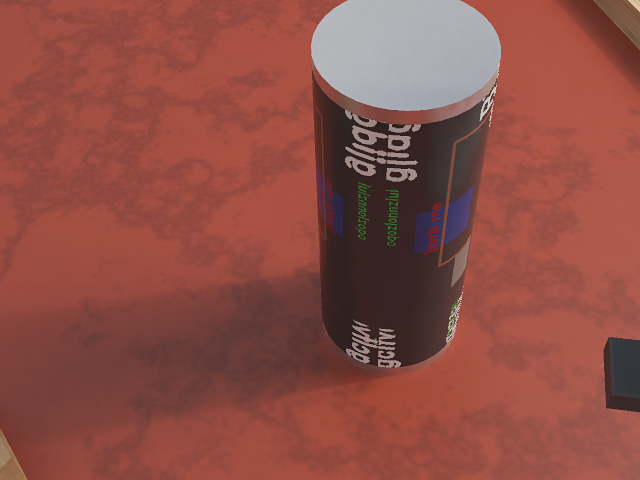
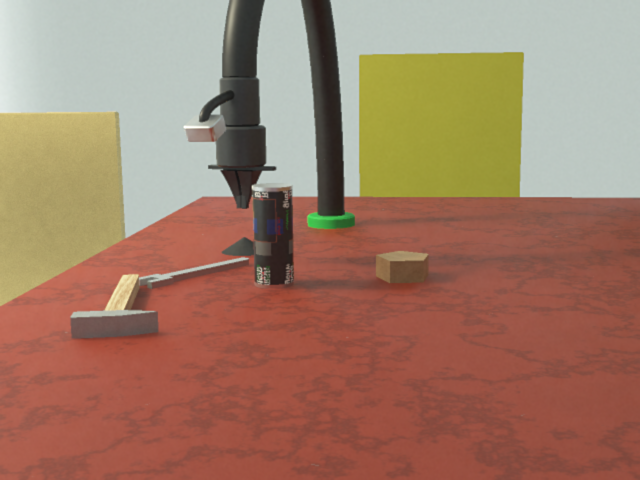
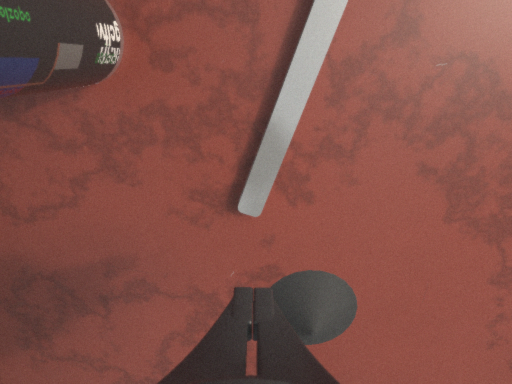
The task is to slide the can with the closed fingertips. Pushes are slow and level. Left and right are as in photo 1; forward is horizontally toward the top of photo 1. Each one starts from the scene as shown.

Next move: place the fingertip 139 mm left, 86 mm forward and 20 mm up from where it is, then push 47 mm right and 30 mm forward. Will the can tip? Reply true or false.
true

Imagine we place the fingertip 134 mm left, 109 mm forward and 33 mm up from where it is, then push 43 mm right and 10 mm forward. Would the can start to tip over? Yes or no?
Yes

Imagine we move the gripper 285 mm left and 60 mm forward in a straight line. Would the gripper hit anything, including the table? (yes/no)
no

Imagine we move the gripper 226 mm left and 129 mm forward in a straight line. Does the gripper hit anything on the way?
No.

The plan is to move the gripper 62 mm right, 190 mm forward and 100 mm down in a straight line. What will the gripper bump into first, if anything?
The wrench
